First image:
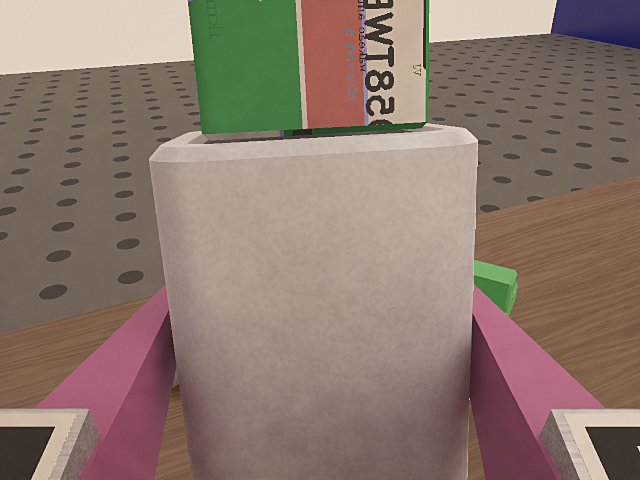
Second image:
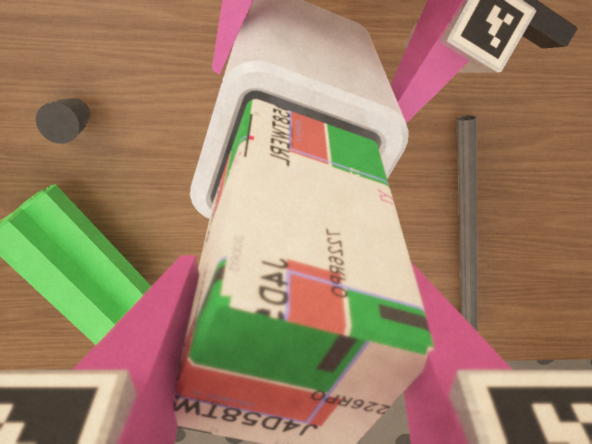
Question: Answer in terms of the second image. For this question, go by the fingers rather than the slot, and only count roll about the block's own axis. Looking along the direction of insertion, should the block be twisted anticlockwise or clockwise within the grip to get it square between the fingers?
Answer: anticlockwise
